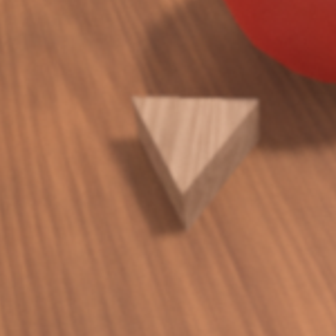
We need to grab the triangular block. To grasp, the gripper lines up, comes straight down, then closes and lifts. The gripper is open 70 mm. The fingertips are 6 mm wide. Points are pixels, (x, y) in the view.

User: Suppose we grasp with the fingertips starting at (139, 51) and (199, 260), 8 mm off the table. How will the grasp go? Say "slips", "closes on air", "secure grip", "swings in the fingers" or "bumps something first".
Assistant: secure grip
